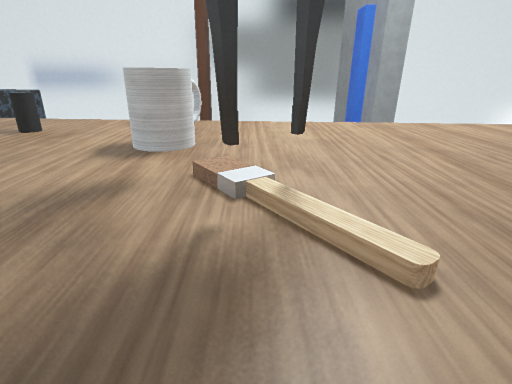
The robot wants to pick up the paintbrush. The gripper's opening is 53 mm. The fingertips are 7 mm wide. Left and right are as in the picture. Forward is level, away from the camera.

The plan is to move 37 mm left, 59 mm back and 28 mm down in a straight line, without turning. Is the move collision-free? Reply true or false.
true
